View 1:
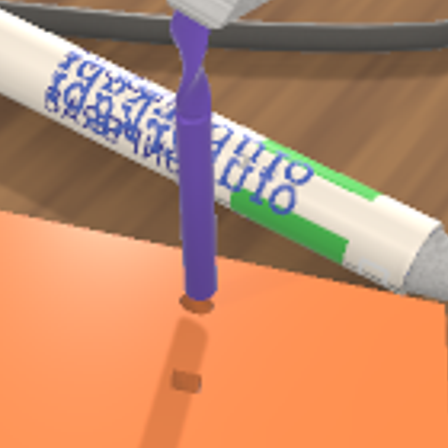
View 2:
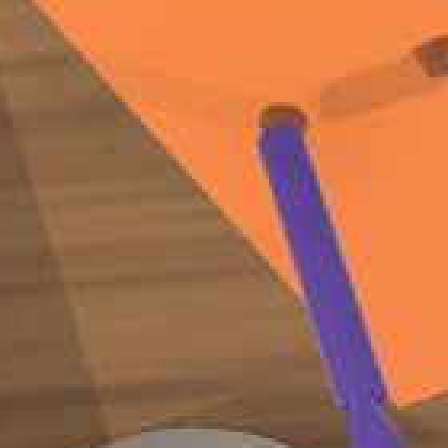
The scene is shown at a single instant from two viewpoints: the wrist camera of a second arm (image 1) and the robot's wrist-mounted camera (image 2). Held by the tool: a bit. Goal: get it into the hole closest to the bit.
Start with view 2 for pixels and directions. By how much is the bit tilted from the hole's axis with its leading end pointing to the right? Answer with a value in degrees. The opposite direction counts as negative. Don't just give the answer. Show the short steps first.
Leading end at x=279, y=138
20 mm back along its center line: x=349, y=356
If it were straight, that would be at x=239, y=349
The difference has a component of 109.2 px to the right
At about 16.07 px/mm, that's 109.2 / 16.07 = 6.8 mm
Its tail end leans asin(6.8 / 20) = 20° that way, so its leading end points to the left
So: -20
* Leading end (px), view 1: x=201, y=289
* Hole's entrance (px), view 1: x=196, y=303
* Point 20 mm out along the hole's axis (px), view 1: x=246, y=129
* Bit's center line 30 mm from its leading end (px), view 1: x=190, y=55
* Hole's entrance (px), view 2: x=284, y=122
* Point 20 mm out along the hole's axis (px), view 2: x=245, y=330
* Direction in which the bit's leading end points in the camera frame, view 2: [-0.30, -0.75, 0.59]
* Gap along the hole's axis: 1.6 mm
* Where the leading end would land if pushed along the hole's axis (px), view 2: x=282, y=122
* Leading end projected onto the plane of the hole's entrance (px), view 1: x=197, y=302
